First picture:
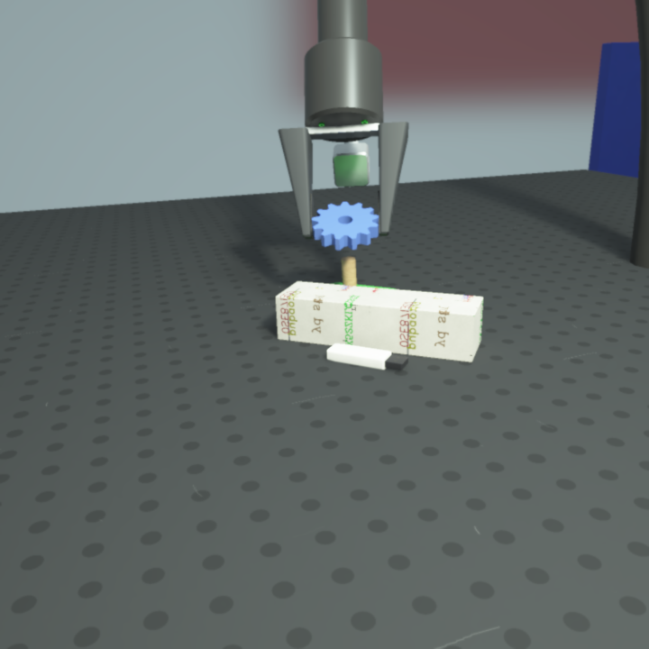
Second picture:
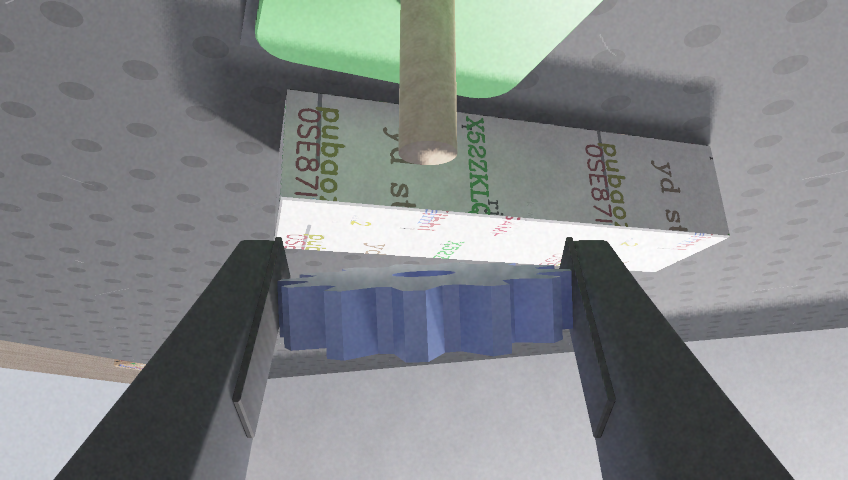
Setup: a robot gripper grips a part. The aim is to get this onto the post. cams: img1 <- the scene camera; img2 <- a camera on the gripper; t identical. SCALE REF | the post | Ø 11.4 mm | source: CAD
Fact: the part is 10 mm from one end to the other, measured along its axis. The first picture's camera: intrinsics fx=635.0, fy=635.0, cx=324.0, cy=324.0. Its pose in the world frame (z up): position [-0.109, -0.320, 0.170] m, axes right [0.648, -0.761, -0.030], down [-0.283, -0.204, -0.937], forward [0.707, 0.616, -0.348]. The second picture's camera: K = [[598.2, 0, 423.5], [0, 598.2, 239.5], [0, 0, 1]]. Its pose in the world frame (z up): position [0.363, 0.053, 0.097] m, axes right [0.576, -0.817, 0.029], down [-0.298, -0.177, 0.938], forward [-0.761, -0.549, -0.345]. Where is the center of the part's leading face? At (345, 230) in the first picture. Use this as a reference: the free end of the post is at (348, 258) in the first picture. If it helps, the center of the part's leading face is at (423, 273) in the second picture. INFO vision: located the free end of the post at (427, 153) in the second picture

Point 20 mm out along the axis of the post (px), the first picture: (346, 234)
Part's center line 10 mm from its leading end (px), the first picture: (345, 220)
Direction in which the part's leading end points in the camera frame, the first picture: [0.05, 0.74, 0.67]
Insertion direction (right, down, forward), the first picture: [0.07, 0.91, 0.41]
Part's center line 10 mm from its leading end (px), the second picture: (425, 327)
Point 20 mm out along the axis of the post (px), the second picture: (428, 253)
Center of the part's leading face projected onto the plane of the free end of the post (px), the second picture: (423, 155)
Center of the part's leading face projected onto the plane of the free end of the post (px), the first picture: (347, 259)

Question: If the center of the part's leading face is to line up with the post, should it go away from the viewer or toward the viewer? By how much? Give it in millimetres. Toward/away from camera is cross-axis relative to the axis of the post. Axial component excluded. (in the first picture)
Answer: 1 mm away

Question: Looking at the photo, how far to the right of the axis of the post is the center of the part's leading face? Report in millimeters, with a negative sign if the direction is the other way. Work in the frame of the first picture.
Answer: -1

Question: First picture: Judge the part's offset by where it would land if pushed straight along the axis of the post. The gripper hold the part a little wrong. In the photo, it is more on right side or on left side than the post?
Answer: Left side

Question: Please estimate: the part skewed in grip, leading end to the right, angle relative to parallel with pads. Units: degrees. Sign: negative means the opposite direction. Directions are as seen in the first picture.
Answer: -2

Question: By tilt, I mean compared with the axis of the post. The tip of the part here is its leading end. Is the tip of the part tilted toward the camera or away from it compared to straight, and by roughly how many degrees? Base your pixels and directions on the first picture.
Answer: Away from the camera, 18°

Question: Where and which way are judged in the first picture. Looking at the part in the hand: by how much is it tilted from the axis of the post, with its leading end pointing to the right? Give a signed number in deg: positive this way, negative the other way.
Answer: -1
